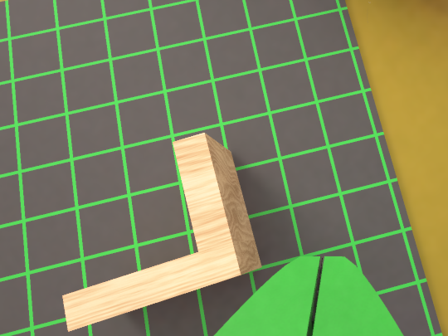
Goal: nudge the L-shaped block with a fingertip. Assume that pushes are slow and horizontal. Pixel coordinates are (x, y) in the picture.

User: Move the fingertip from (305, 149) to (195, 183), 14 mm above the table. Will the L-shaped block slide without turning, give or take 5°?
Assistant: No
